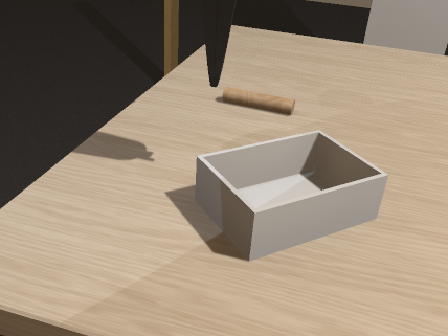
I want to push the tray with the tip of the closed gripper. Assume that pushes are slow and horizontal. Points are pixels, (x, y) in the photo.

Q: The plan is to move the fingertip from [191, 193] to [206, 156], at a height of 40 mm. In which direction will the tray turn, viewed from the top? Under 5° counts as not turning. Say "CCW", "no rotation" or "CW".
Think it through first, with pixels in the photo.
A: In the photo, it goes mostly up.
The center of mass is at [287, 193]. Projected to the push's height, it's at [291, 169].
The push's line passes left of the center of mass.
Pushing up, left of the center of mass, turns it clockwise.
Answer: CW
